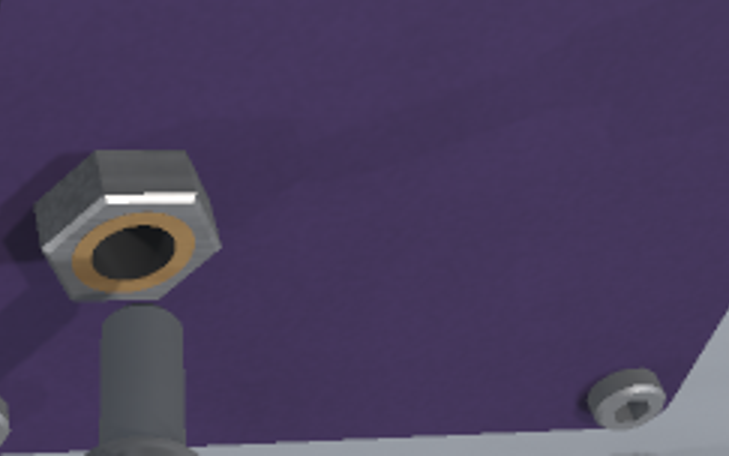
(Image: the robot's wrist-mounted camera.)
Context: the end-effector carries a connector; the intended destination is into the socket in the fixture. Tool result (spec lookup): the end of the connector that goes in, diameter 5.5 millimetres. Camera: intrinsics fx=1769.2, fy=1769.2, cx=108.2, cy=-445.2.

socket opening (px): (133, 252)
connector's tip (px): (142, 320)
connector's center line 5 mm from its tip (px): (142, 388)
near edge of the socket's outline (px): (128, 226)
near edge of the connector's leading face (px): (138, 302)
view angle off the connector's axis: 55°
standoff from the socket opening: 3 mm
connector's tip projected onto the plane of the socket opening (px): (133, 277)
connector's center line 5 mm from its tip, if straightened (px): (156, 388)
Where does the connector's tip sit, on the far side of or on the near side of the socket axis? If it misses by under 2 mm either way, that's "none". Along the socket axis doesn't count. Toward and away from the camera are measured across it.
far side
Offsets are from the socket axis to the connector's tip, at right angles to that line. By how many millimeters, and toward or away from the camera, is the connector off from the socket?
3 mm away from the camera.
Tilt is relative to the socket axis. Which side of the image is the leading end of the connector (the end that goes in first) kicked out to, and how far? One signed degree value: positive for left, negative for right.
-10°
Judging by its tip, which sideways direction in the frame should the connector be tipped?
Left
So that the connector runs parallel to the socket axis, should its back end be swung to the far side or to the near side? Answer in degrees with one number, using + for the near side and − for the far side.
-3
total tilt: 11°
